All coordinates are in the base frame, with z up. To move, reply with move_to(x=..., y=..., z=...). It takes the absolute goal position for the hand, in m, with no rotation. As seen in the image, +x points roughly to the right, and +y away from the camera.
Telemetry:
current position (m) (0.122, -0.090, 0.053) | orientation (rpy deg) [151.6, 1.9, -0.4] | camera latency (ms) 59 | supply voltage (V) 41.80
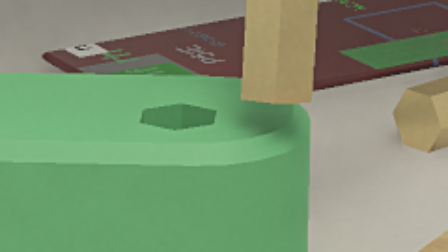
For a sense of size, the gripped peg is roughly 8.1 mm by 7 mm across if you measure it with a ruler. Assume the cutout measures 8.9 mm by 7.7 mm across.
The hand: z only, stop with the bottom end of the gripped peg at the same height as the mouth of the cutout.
move_to(x=0.122, y=-0.090, z=0.050)
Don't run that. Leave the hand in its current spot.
move_to(x=0.122, y=-0.090, z=0.053)
